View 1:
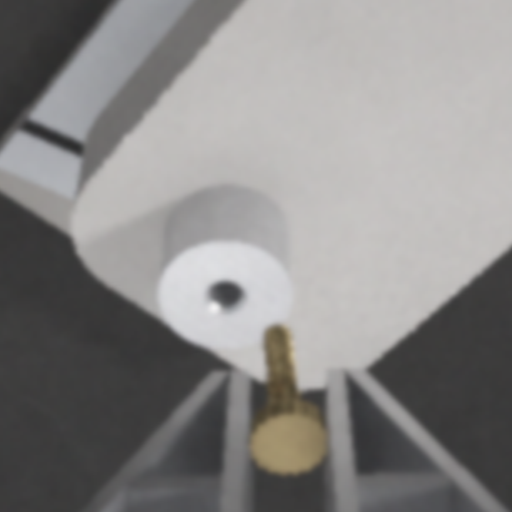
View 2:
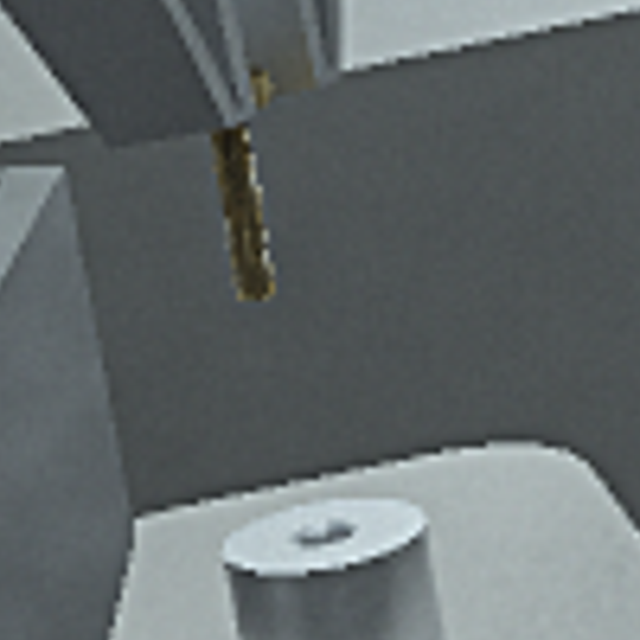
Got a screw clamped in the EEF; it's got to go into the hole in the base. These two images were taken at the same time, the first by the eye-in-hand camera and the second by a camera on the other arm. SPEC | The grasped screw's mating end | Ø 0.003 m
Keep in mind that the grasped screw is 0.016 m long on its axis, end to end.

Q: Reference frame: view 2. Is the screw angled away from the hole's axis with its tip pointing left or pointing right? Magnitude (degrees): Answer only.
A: 0°
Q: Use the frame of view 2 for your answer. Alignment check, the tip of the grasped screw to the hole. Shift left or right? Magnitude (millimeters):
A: Right, 1.7 mm
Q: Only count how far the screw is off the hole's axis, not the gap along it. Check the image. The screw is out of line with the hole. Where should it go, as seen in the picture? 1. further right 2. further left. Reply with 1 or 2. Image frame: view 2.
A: 1
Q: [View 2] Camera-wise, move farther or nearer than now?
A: Nearer
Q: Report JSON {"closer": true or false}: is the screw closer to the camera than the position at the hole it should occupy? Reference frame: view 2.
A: {"closer": false}
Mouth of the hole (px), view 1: (225, 297)
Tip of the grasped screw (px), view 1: (276, 334)
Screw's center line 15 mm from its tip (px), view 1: (288, 434)
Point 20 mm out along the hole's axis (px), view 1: (221, 420)
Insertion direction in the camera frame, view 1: [0.04, -0.71, 0.70]
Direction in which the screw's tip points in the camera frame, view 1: [-0.02, -0.68, 0.73]
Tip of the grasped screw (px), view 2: (256, 297)
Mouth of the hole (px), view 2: (323, 534)
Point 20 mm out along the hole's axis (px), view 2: (277, 273)
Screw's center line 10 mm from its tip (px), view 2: (233, 164)
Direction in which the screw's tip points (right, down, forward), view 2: [0.13, 0.96, 0.27]
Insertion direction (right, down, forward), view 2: [0.12, 0.93, 0.34]
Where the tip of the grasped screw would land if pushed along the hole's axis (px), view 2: (293, 498)
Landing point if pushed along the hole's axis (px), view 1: (275, 239)
